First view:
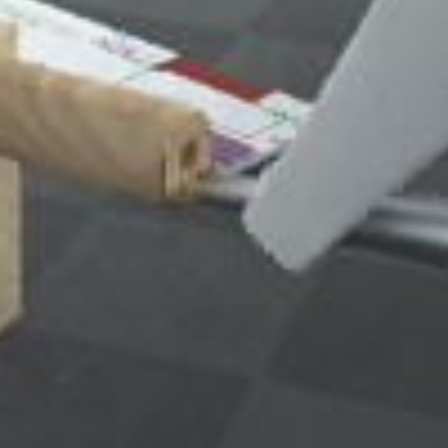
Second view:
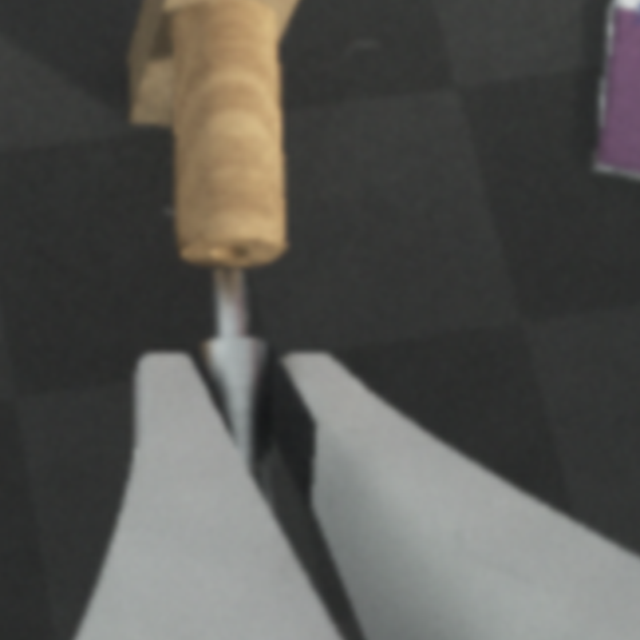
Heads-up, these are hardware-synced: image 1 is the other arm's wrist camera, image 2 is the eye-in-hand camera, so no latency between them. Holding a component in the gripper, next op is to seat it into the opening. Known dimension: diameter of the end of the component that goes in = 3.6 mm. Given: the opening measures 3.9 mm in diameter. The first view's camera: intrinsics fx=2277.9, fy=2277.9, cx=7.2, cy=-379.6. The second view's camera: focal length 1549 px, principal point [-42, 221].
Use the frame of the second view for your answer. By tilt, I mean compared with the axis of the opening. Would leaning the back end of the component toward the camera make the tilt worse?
Yes
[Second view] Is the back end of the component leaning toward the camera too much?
Yes
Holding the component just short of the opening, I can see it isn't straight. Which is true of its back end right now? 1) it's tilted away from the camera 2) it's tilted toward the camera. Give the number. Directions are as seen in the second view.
2
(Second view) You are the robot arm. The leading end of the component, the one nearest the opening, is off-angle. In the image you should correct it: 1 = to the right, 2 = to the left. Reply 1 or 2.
1
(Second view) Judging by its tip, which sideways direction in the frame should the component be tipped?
Right
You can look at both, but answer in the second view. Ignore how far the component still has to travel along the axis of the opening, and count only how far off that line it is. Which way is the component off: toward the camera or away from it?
Away from the camera, 3 mm.
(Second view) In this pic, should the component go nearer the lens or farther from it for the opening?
Nearer
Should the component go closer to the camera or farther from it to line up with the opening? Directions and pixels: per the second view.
Closer
